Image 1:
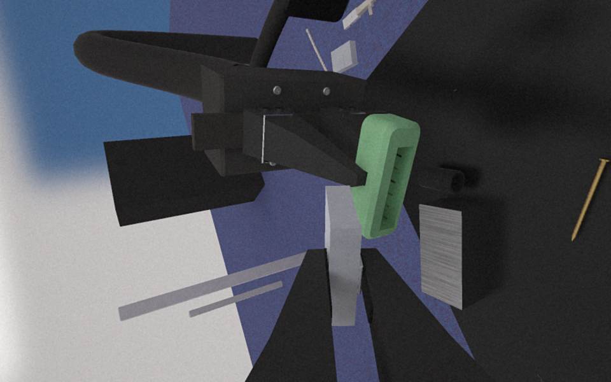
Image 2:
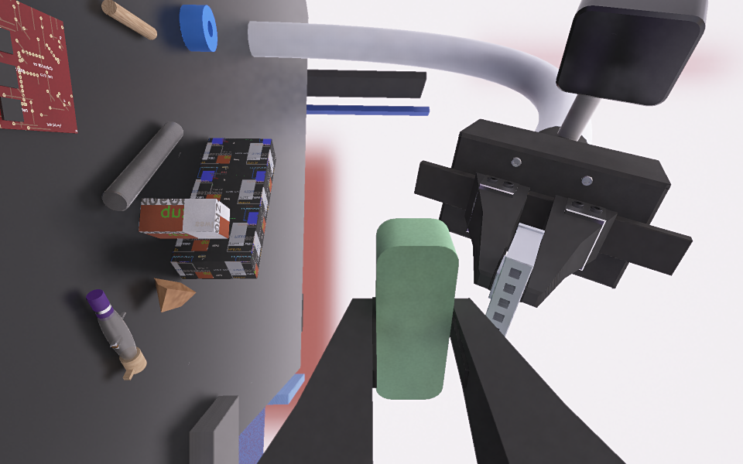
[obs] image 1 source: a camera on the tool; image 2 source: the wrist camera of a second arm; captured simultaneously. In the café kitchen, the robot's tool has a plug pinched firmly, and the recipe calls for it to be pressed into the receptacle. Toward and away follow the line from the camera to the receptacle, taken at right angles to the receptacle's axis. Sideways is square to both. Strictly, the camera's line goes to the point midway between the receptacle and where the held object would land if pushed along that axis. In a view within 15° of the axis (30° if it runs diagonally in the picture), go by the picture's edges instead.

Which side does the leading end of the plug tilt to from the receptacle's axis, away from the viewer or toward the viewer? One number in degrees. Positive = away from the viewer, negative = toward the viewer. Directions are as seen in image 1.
+21
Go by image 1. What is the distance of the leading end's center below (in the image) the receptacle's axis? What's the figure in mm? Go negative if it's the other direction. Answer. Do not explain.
+28
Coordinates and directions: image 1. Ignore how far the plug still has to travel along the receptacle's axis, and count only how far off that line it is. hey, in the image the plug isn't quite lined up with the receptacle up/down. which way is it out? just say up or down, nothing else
down
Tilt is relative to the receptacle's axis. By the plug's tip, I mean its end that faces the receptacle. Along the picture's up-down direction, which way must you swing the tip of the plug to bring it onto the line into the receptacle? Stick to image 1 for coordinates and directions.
Downward
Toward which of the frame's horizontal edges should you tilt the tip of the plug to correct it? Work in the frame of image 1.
Toward the bottom edge
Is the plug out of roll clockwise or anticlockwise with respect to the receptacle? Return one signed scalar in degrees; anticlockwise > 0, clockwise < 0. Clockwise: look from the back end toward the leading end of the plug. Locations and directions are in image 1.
+7
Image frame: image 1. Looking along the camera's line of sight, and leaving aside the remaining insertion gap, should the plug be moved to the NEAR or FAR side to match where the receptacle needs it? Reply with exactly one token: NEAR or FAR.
FAR
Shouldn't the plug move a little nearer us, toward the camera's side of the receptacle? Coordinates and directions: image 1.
No
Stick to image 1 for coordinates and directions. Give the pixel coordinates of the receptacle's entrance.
x=395, y=190
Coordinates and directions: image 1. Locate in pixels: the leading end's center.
x=336, y=230
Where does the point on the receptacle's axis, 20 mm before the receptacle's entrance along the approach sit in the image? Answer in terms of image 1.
x=431, y=212
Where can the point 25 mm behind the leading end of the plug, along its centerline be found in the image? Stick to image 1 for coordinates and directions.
x=342, y=277
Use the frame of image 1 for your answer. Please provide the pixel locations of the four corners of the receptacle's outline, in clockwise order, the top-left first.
x=397, y=147, x=414, y=146, x=393, y=227, x=379, y=230
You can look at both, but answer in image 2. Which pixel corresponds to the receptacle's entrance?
x=402, y=300
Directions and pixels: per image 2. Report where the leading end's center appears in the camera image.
x=501, y=310
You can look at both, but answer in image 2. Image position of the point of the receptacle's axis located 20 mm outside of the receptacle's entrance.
x=398, y=263
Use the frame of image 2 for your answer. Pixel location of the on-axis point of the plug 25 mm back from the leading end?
x=513, y=274
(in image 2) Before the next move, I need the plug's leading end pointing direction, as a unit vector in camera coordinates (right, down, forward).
[-0.46, 0.38, -0.80]
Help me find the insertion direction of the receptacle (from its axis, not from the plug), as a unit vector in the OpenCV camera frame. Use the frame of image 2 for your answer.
[0.00, 0.49, -0.87]
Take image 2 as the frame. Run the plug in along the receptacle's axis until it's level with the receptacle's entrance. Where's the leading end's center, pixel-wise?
x=506, y=323
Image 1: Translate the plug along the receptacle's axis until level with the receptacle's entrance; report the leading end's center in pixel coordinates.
x=327, y=222
